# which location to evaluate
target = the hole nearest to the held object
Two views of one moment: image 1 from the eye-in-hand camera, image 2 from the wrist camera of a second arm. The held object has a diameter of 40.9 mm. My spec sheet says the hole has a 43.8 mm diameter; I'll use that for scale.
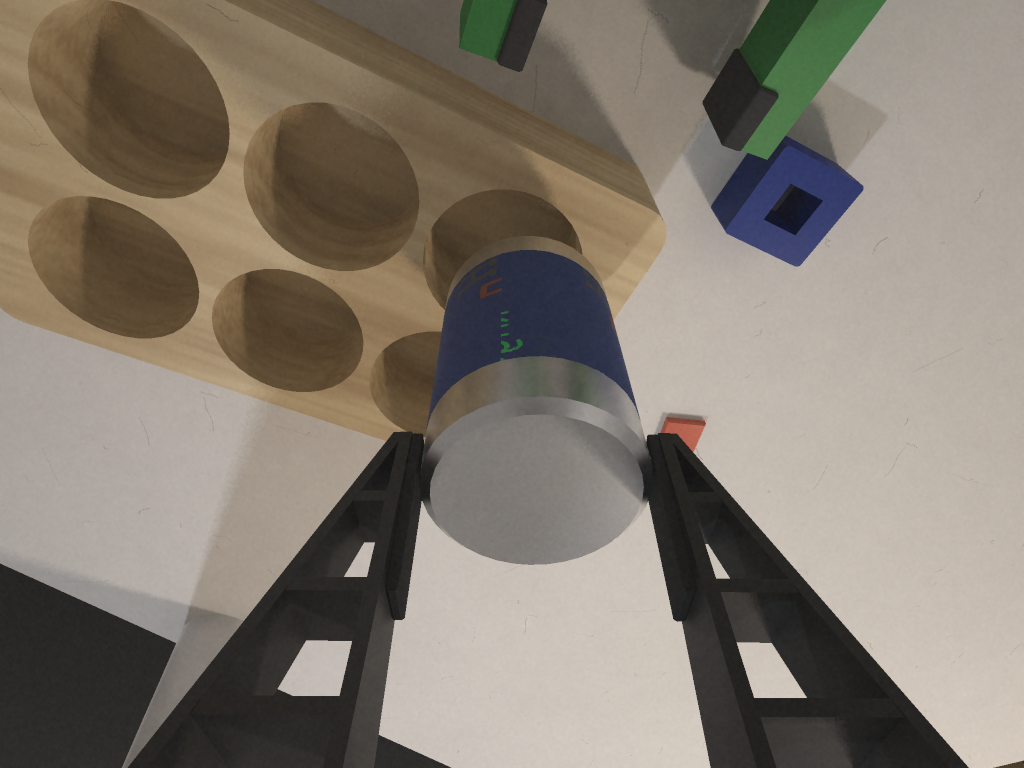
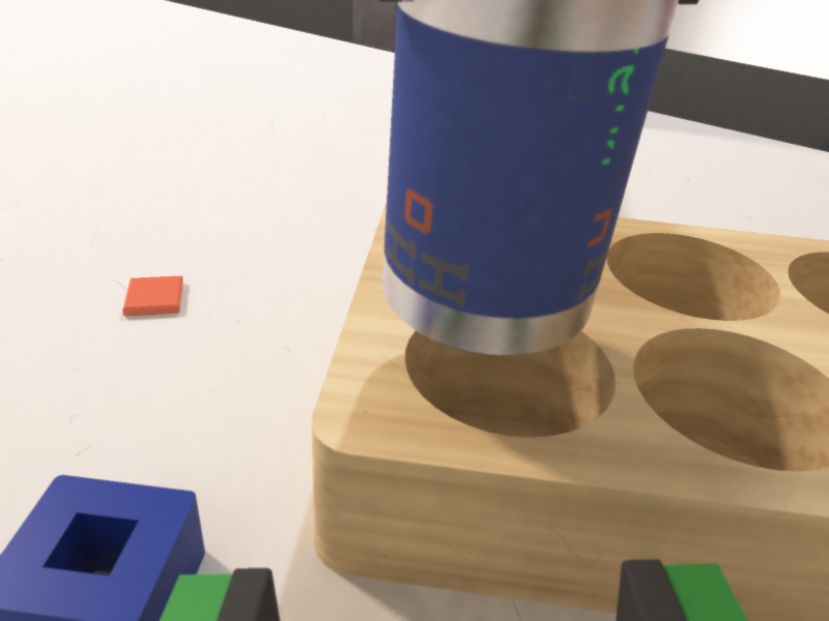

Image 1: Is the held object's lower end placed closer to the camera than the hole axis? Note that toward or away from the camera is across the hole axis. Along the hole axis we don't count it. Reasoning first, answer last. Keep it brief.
Image 1: leading end at (526, 307), hole at (503, 267)
Image 2: leading end at (485, 295), hole at (509, 362)
Let g be the gap along the axis, d the offset away from image 1's camera, and s the offset to the right in image 1
s ≈ 6.1 mm
In image 1 it looks 10.1 mm out along the axis: 0.47 g + 0.88 d - 0.03 s = 10.1
In image 2 it looks 12.0 mm out along the axis: 0.79 g + 0.51 d - 0.33 s = 12.0
Solving: g = 15.6 mm, d = 3.4 mm
So: no

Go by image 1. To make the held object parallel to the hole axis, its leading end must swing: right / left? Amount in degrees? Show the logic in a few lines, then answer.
Leading end at (526, 307)
50 mm back along its center line: (533, 434)
If it were straight, that would be at (531, 442)
The difference has a component of 2.0 px right
At about 5.13 px/mm, that's 2.0 / 5.13 = 0.4 mm
Its back end leans asin(0.4 / 50) = 0° that way
So: 0°

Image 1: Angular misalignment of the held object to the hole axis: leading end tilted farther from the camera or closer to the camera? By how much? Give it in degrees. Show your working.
Leading end at (526, 307)
50 mm back along its center line: (533, 434)
If it were straight, that would be at (531, 442)
The difference has a component of 7.4 px closer to the camera
At about 3.73 px/mm, that's 7.4 / 3.73 = 2.0 mm
Its back end leans asin(2.0 / 50) = 2° that way, so its leading end points farther from the camera
So: 2° farther

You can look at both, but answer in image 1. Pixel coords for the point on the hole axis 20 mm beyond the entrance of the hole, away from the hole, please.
(502, 305)

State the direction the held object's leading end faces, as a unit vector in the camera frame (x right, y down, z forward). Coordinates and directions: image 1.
[-0.01, -0.59, 0.81]

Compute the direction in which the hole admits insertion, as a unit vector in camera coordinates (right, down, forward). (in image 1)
[0.00, -0.62, 0.78]

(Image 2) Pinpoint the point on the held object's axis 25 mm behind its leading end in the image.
(504, 180)

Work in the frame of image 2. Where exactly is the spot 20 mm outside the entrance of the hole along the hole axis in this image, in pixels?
(524, 281)

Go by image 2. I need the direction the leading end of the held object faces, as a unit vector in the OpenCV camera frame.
[-0.07, 0.80, 0.59]

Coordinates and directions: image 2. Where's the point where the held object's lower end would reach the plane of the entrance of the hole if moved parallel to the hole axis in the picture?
(476, 356)

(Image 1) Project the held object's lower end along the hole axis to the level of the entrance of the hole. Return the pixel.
(525, 278)

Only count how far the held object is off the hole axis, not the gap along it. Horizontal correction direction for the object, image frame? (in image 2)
right

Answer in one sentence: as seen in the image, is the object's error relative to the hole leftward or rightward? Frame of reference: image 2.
Its error is leftward.

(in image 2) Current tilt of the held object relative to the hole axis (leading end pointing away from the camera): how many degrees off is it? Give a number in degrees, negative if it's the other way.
+2

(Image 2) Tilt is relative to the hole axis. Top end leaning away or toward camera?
toward
